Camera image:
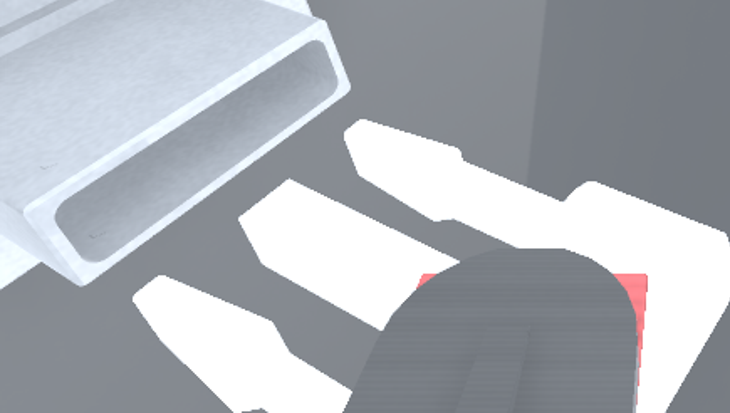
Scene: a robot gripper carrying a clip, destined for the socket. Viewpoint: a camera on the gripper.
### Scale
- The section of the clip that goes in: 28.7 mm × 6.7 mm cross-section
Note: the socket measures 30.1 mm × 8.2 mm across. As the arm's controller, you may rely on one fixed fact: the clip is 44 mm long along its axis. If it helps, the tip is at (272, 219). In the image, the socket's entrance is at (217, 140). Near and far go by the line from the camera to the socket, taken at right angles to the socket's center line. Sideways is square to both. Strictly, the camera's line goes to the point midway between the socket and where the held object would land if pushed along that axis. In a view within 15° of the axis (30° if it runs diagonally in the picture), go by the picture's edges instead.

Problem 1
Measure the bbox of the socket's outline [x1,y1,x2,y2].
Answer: [47, 34, 341, 270]
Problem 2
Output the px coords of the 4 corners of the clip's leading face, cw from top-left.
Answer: (130, 297), (363, 117), (379, 161), (163, 343)
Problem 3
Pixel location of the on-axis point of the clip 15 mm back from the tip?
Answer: (378, 275)
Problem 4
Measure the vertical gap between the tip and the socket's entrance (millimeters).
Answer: 11 mm
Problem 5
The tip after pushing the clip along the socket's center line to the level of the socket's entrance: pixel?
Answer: (203, 184)
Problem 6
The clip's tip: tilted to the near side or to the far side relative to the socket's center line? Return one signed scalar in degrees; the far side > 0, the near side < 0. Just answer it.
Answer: -1
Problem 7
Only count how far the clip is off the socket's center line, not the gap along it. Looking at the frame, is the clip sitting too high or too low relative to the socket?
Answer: Too low
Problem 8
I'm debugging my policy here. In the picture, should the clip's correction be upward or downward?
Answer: Upward
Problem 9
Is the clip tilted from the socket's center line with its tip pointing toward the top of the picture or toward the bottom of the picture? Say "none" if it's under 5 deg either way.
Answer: none
